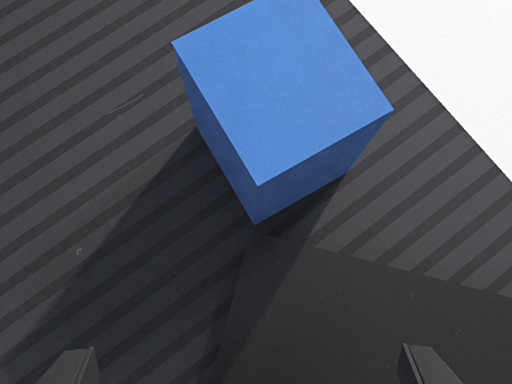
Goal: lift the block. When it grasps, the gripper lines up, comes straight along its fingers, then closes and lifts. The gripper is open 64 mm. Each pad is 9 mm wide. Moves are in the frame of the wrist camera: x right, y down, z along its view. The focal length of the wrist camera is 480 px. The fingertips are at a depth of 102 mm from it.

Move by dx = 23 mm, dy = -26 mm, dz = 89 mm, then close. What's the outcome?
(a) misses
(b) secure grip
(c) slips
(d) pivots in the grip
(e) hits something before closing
c
